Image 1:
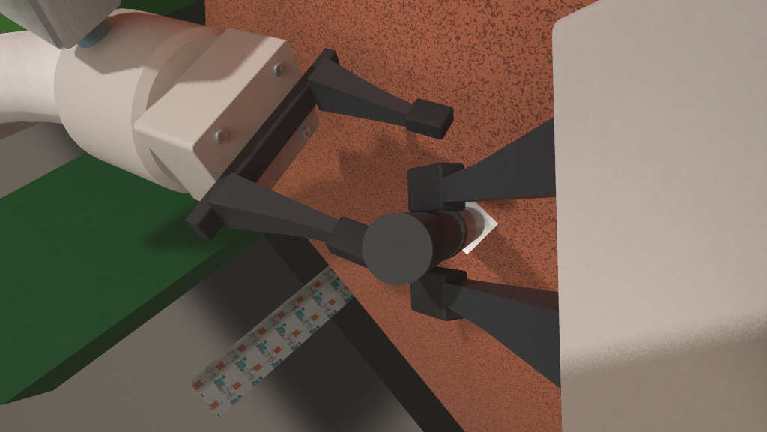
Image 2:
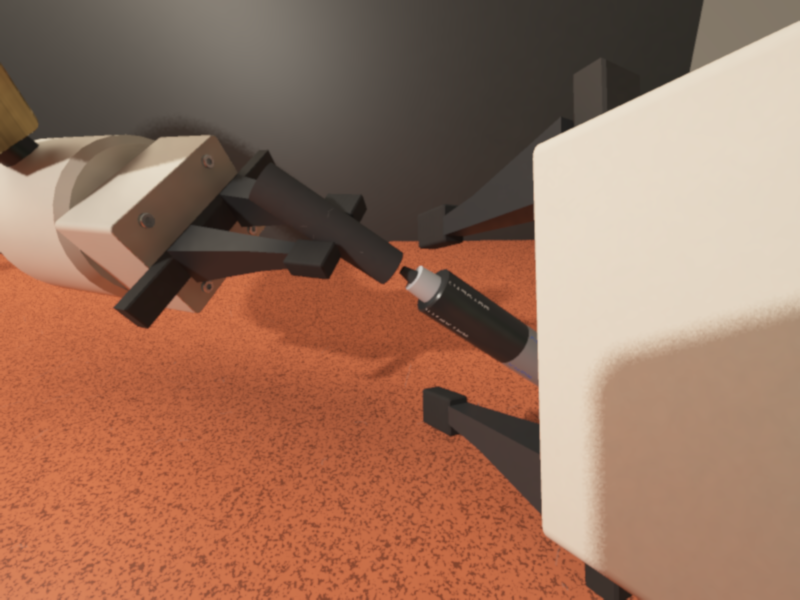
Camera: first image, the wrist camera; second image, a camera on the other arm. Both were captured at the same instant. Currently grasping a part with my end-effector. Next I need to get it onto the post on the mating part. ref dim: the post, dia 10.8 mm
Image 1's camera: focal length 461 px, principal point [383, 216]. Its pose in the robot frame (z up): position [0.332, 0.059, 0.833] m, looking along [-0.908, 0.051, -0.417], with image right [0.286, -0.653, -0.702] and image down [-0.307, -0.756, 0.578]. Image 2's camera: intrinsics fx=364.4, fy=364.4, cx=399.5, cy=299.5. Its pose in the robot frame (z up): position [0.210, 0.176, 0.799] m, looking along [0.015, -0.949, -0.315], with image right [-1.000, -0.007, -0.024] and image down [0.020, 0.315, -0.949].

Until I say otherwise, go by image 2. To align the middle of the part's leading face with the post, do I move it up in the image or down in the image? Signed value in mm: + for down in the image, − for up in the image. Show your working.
Leading end at [392, 268], post at [401, 269]
Gap along the axis ≈ 2.5 mm
Pushed straight on, it lands at [398, 272]
Its miss has a component of 4.3 px down in the image
Scale that way ≈ 2.86 px/mm
Offset = 4.3 / 2.86 = 1.5 mm
So: -1.5

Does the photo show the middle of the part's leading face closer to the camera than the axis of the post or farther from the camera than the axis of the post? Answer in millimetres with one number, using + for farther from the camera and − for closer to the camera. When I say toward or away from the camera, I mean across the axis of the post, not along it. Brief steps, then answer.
Leading end at [392, 268], post at [401, 269]
Gap along the axis ≈ 2.5 mm
Pushed straight on, it lands at [398, 272]
Its miss has a component of 1.4 px farther from the camera
Scale that way ≈ 0.71 px/mm
Offset = 1.4 / 0.71 = 2.0 mm
So: 2.0

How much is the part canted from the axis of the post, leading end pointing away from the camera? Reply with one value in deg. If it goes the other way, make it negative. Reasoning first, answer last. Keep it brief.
Leading end at [392, 268]
50 mm back along its center line: [261, 181]
If it were straight, that would be at [261, 181]
The difference has a component of 0.0 px farther from the camera
At about 0.59 px/mm, that's 0.0 / 0.59 = 0.0 mm
Its tail end leans asin(0.0 / 50) = 0° that way
So: 0
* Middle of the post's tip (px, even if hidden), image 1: [431, 234]
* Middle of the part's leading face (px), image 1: [438, 234]
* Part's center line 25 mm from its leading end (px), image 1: [422, 240]
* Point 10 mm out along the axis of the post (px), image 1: [425, 236]
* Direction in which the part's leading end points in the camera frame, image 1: [0.27, -0.01, 0.96]
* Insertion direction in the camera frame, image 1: [0.27, -0.01, 0.96]
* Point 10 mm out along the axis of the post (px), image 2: [378, 253]
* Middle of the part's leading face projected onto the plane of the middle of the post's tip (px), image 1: [440, 234]
